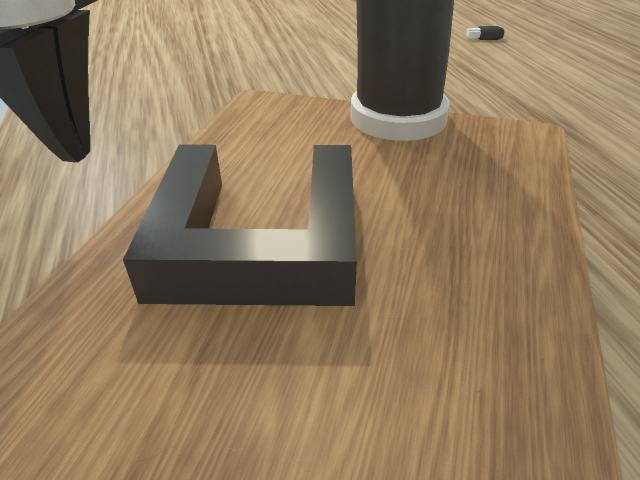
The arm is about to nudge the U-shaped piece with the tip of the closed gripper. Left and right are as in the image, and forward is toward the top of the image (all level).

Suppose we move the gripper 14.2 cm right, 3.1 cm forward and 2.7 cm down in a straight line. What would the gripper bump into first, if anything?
The U-shaped piece
